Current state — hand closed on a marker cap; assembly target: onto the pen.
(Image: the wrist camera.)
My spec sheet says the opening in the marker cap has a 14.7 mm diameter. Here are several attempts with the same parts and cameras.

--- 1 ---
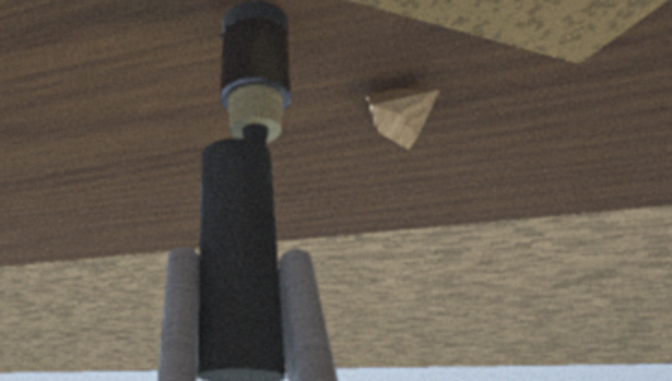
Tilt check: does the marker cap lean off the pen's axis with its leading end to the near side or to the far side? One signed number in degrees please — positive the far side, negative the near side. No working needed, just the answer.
0.0
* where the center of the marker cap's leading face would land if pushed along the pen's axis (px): (236, 150)
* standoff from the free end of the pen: 1.3 mm

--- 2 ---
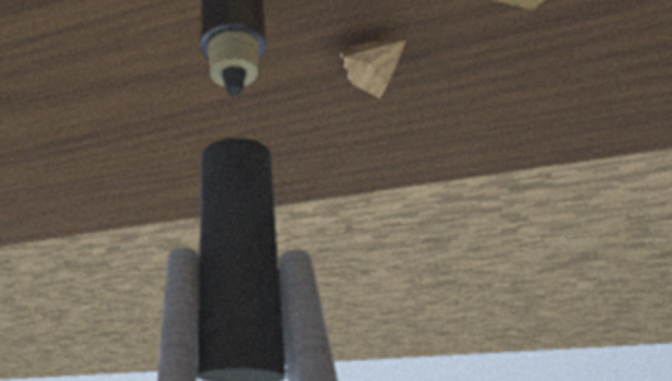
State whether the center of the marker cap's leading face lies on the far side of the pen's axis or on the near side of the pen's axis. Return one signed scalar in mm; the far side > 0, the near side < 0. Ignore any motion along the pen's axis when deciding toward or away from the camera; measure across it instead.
0.0
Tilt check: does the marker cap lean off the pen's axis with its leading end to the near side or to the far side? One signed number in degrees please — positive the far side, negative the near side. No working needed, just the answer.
0.0
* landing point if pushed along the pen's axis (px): (234, 91)
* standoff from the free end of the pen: 19.4 mm
